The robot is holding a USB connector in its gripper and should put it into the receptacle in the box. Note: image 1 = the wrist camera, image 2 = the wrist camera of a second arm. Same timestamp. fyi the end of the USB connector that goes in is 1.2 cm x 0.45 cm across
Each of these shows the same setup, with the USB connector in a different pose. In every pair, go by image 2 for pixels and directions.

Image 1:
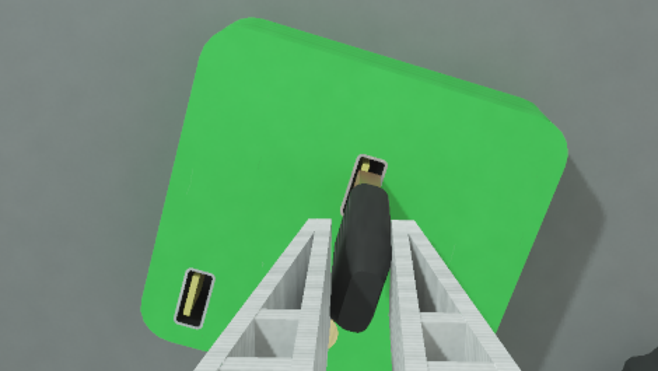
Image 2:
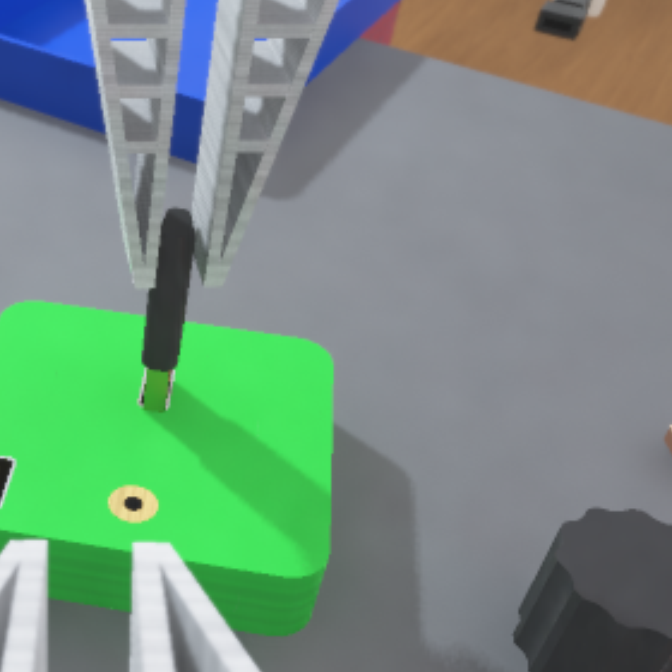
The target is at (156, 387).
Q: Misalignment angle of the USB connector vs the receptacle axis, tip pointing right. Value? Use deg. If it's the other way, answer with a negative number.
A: 0
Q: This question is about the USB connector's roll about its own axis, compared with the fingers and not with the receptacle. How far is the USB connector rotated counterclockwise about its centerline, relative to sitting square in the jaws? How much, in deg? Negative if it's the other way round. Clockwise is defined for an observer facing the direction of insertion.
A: -15
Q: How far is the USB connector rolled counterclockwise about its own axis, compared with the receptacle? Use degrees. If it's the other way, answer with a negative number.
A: 1
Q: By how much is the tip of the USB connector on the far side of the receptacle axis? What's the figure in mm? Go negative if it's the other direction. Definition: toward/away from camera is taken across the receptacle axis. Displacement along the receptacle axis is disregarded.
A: -2
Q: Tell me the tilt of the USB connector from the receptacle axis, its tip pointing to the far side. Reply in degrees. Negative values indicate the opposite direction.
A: 0
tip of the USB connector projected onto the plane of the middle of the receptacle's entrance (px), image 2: (156, 394)
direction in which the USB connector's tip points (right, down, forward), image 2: [-0.04, 0.73, 0.68]
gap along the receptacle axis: 0 mm

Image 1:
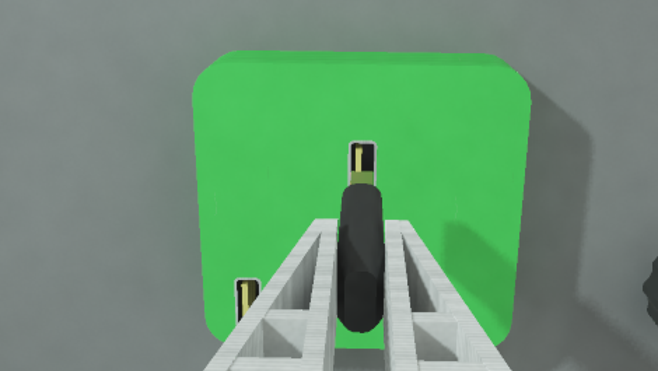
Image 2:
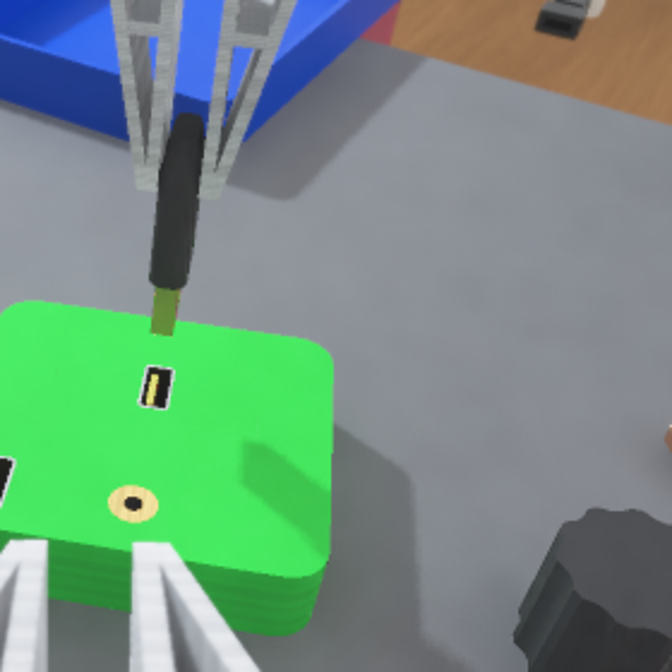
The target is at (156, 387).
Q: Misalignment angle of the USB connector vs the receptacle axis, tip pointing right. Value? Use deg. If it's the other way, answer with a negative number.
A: 0
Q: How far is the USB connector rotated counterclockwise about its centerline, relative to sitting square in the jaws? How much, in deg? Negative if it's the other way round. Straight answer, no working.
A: 0
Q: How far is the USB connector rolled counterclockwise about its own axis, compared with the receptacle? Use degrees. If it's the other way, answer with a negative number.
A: 0
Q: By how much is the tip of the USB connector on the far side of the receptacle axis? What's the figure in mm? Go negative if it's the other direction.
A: 0
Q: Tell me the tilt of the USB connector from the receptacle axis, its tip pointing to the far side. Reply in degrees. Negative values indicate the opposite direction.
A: 0
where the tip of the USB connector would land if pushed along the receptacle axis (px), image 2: (156, 387)
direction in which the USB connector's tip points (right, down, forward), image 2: [-0.04, 0.73, 0.68]
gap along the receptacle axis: 18 mm

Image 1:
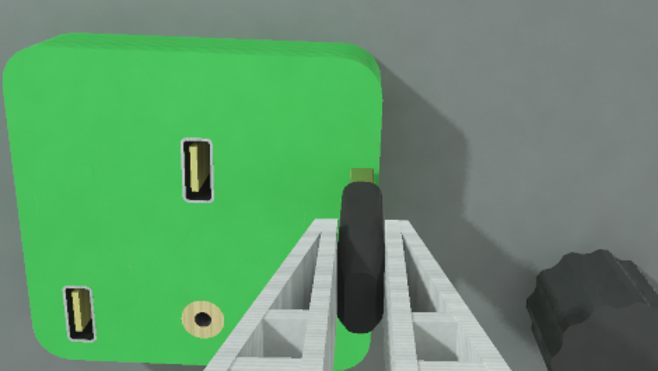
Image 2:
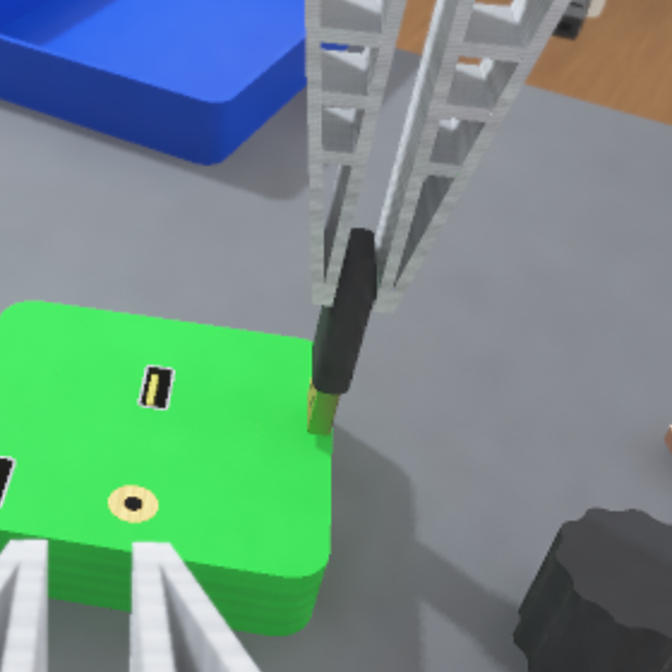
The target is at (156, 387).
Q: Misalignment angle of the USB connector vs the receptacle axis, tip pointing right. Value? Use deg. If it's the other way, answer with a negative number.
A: 0
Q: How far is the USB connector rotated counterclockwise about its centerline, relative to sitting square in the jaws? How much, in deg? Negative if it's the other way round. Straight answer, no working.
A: 0
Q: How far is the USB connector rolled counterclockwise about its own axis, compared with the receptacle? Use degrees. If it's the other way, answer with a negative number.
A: 1
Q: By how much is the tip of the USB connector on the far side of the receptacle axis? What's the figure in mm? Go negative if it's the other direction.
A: -2
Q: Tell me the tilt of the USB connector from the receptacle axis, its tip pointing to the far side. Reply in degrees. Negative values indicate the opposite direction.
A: 0
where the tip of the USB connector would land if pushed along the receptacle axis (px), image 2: (316, 421)
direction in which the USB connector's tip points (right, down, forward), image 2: [-0.04, 0.73, 0.68]
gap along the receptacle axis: 2 mm
